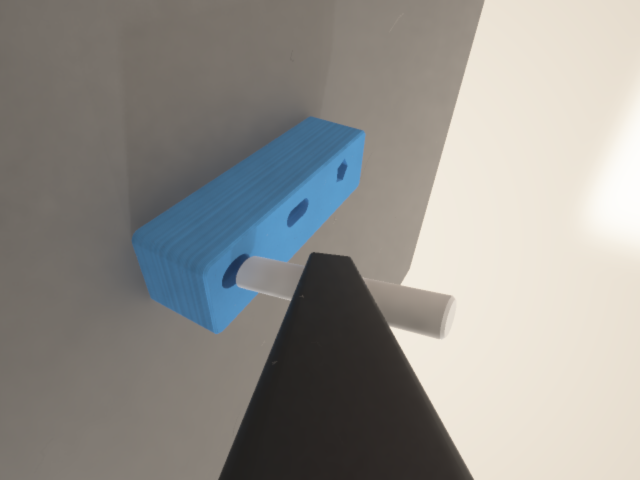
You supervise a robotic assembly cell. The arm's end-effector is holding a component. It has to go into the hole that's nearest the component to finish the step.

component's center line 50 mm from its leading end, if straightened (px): (404, 343)
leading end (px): (246, 271)
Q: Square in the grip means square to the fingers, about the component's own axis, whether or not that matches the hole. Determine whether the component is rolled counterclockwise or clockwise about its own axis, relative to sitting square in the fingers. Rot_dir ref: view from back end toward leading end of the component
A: counterclockwise
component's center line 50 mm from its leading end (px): (407, 308)
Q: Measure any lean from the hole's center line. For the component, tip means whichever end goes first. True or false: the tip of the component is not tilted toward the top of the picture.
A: True
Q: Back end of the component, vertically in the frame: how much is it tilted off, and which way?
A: 9°, up
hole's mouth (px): (236, 270)
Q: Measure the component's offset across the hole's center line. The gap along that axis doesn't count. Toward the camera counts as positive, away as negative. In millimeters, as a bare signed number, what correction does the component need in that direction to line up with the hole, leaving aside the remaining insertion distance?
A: 2.5
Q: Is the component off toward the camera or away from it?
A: away
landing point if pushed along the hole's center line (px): (242, 269)
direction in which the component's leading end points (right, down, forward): [-0.85, -0.13, 0.51]
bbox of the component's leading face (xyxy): [236, 258, 256, 284]
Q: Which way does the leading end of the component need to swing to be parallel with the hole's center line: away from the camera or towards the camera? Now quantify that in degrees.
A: towards, 13°
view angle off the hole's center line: 60°
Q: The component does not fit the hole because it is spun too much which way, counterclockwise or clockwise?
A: counterclockwise
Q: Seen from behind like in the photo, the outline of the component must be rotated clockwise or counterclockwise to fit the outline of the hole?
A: clockwise
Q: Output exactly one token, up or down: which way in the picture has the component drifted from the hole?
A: up
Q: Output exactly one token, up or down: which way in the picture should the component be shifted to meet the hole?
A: down
